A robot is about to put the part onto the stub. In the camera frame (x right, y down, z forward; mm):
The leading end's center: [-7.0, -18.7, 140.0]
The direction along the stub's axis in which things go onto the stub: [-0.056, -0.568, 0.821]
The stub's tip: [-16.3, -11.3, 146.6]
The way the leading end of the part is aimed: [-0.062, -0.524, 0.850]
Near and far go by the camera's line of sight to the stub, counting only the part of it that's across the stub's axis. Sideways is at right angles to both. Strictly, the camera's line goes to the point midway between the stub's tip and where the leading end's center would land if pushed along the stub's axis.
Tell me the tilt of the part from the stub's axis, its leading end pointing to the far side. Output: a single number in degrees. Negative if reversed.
3
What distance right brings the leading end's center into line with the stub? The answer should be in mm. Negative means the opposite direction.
-9
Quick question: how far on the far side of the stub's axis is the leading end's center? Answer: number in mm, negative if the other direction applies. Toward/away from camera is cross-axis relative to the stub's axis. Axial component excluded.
-10
